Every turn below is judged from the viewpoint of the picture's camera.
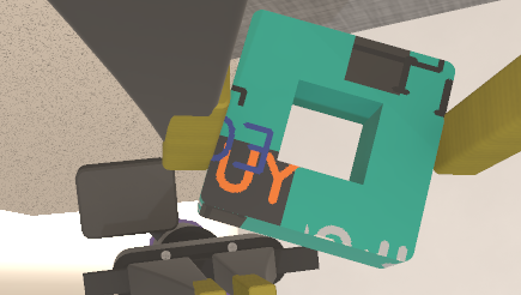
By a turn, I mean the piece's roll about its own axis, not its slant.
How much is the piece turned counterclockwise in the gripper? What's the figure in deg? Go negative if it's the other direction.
-16

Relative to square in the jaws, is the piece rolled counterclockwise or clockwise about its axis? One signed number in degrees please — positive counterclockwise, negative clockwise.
-16
